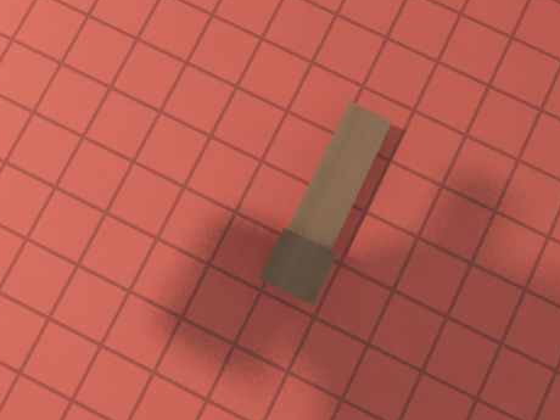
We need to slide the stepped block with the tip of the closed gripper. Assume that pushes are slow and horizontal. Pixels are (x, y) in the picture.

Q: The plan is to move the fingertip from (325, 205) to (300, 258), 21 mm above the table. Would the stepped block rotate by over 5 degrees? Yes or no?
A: No
